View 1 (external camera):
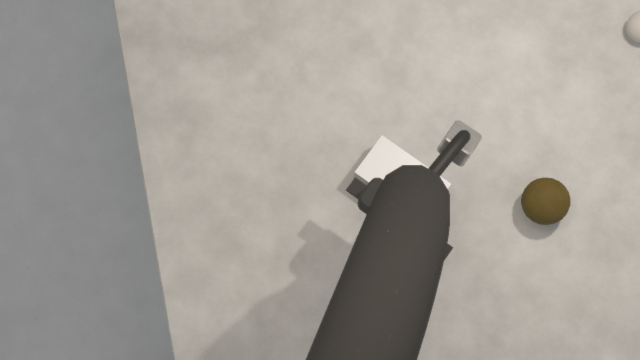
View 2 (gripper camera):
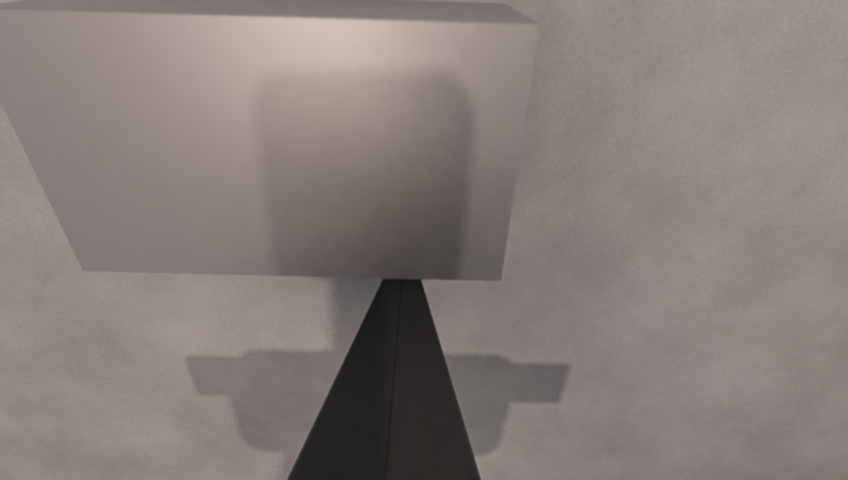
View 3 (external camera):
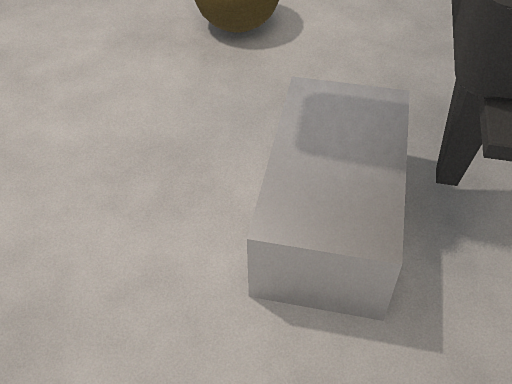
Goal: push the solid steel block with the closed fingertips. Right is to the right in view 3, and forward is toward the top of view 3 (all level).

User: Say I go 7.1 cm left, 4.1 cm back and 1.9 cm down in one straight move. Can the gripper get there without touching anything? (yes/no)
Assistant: no
